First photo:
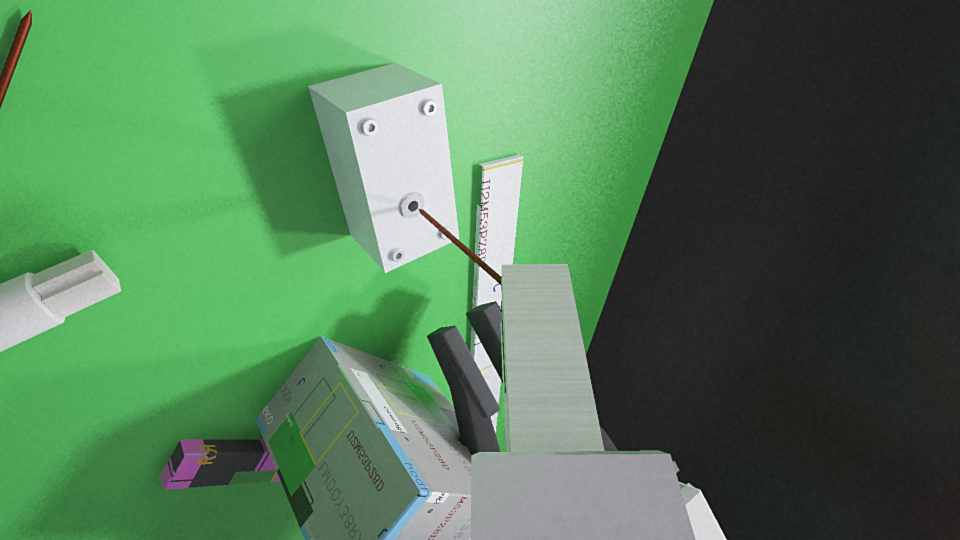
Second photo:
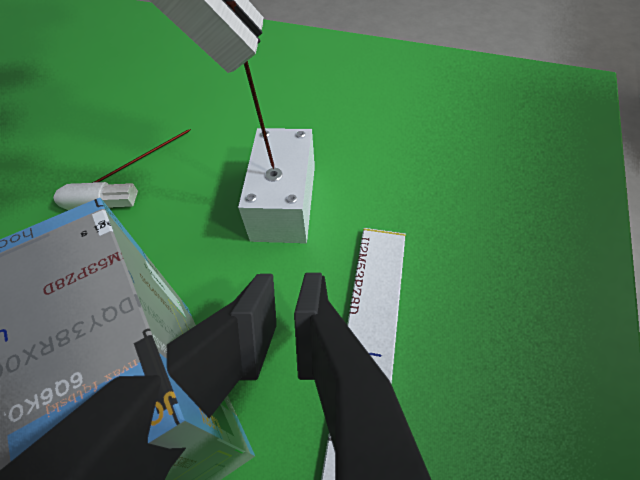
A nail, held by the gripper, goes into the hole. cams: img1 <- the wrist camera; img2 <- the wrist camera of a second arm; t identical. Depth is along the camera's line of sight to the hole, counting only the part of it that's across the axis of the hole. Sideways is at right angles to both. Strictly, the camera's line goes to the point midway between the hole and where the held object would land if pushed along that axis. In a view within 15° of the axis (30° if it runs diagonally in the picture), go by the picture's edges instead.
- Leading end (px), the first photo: (418, 208)
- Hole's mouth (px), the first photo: (413, 206)
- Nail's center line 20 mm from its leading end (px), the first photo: (447, 234)
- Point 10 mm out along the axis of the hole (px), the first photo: (429, 219)
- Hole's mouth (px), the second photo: (273, 173)
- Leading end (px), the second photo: (273, 169)
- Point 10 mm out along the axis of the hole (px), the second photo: (270, 158)
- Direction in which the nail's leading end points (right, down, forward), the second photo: [0.11, 0.62, 0.78]
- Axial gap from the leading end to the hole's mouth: 2.8 mm
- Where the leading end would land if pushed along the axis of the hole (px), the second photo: (274, 173)
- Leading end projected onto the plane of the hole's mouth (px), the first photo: (414, 205)
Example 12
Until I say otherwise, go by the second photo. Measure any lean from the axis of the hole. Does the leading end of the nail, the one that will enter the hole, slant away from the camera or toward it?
toward
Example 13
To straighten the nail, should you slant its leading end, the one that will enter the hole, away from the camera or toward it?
away
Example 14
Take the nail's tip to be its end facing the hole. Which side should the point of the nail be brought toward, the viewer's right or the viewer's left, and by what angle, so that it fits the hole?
The viewer's left, 3°
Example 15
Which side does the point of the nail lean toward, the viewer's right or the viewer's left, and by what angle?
The viewer's right, 3°
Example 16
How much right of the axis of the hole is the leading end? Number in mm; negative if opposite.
+0.5
